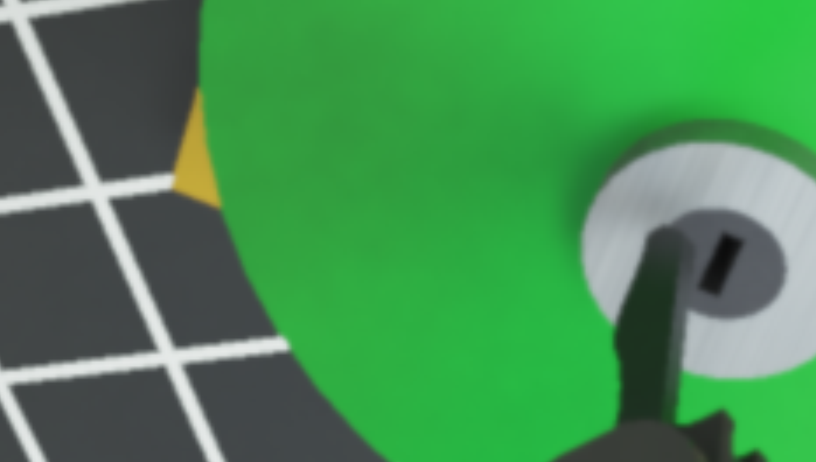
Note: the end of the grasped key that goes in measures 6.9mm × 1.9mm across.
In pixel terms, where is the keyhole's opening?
(720, 264)

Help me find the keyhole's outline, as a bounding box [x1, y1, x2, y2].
[696, 231, 745, 297]

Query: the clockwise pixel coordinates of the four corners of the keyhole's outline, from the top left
(722, 231), (745, 240), (718, 297), (696, 288)

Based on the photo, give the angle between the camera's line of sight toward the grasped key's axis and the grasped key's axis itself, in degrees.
38°

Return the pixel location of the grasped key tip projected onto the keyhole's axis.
(716, 279)

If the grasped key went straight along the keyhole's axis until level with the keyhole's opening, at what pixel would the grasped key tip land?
(666, 221)

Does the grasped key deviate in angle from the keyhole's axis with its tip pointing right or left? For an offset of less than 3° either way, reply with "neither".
Left

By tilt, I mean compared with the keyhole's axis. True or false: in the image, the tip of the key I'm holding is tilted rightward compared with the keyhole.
False

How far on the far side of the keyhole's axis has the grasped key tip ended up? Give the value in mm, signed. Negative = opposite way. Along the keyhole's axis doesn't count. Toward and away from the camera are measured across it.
-3

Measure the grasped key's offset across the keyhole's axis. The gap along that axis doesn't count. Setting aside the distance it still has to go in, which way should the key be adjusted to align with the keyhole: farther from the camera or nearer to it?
Farther

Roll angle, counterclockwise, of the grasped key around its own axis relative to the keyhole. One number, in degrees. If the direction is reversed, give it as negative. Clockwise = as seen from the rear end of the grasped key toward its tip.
-36

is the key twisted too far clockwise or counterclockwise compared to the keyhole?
clockwise

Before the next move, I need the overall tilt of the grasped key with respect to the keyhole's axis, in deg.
7°

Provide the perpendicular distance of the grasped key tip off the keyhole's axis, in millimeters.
7 mm
